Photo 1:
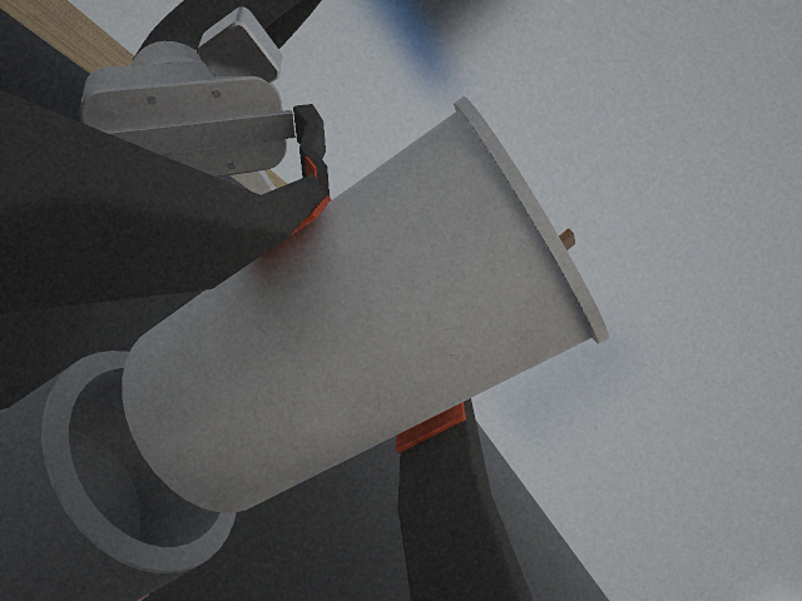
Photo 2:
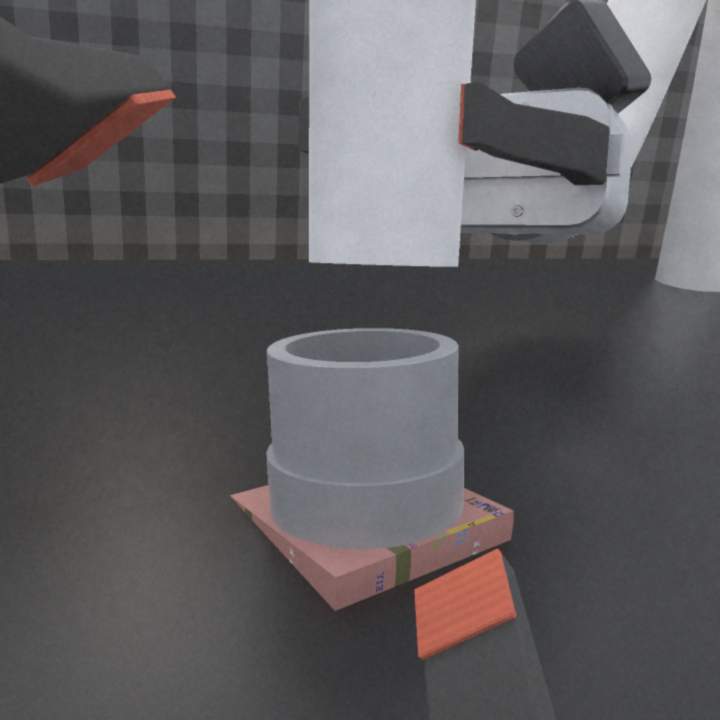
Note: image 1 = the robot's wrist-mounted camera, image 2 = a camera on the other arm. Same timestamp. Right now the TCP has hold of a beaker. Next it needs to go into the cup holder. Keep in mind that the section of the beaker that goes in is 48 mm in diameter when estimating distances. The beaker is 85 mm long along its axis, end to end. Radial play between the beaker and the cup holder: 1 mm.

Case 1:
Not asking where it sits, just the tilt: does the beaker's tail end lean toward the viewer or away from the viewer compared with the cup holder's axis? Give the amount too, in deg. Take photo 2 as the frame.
4 deg away

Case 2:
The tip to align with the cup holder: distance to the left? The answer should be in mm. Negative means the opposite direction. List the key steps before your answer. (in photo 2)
Tip at x=383, y=264, cup holder at x=362, y=344
Gap along the axis ≈ 25.3 mm
Pushed straight in, it lands at x=384, y=340
Its miss has a component of 22.2 px to the right
Scale that way ≈ 3.05 px/mm
Offset = 22.2 / 3.05 = 7.3 mm
Answer: 7.3

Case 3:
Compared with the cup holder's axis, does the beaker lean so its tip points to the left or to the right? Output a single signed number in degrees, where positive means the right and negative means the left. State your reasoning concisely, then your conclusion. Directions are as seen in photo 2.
Tip at x=383, y=264
50 mm back along its center line: x=388, y=103
If it were straight, that would be at x=380, y=100
The difference has a component of 8.7 px to the right
At about 3.22 px/mm, that's 8.7 / 3.22 = 2.7 mm
Its tail end leans asin(2.7 / 50) = 3° that way, so its tip points to the left
Answer: -3

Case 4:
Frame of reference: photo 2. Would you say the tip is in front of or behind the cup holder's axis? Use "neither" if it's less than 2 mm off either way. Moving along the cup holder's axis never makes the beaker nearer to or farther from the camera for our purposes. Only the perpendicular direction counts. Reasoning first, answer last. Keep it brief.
Photo 2: tip at x=383, y=264, cup holder at x=362, y=344
Photo 1: tip at x=214, y=410, cup holder at x=159, y=450
Let g be the gap along the axis, d the offset away from photo 2's camera, and s the offset to the right in photo 2
s ≈ 7.3 mm
In photo 2 it looks 25.9 mm out along the axis: 0.98 g + 0.2 d = 25.9
In photo 1 it looks -1.1 mm across the axis (down is positive): 0.71 d - 0.71 s = -1.1
Solving: g = 25.3 mm, d = 5.8 mm
Answer: Behind

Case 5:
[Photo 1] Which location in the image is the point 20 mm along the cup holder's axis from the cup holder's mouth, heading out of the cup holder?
x=218, y=413

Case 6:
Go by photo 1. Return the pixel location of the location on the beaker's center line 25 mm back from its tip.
x=295, y=361

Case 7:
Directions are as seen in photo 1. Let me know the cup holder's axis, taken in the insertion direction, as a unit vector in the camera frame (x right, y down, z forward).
[-0.84, 0.52, 0.15]

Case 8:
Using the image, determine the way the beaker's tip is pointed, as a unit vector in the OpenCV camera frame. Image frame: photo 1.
[-0.83, 0.50, 0.24]

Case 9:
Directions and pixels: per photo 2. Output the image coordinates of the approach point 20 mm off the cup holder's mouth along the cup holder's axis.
x=360, y=283

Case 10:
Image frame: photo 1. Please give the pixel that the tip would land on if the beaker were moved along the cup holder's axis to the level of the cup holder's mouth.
x=133, y=461

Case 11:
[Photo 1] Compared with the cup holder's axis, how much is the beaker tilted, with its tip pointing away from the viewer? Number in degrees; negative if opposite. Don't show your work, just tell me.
5

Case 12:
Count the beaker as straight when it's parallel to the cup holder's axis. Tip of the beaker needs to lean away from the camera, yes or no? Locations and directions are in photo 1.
No

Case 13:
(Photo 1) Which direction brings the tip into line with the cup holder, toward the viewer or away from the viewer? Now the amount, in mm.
9.2 mm away

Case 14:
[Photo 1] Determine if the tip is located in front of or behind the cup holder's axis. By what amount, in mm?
9.2 mm in front

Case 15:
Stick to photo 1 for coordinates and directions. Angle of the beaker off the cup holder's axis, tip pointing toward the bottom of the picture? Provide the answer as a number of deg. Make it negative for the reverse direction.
-1
